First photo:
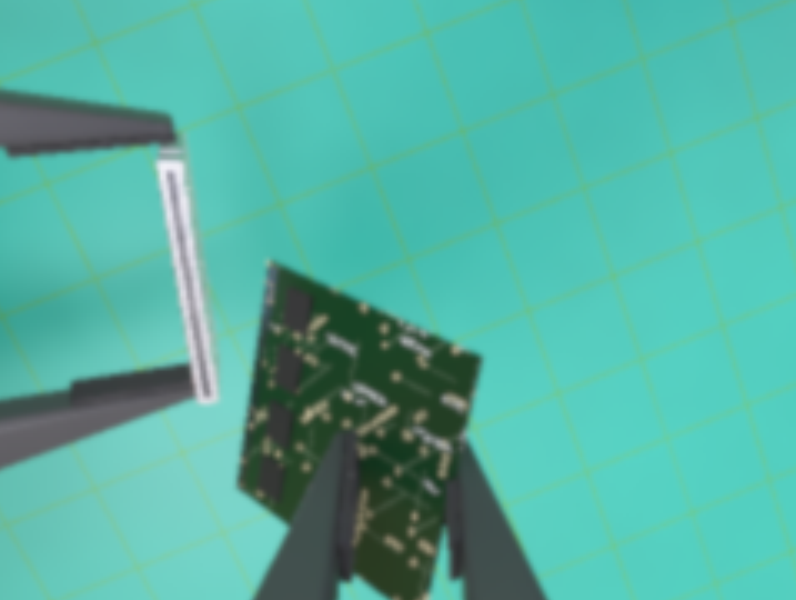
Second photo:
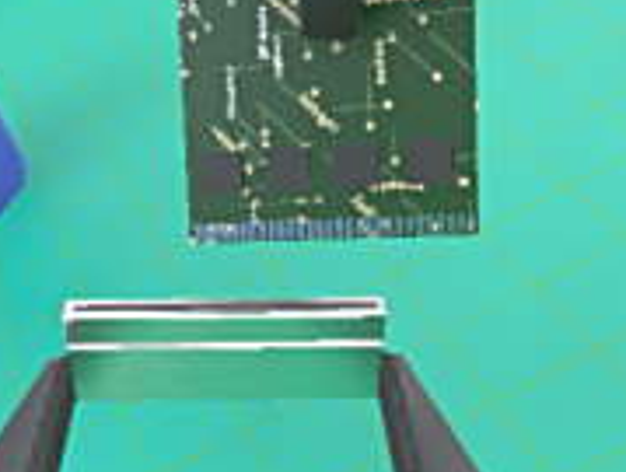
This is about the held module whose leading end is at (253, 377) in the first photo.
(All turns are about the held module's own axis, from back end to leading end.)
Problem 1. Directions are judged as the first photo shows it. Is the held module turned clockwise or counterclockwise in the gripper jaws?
clockwise
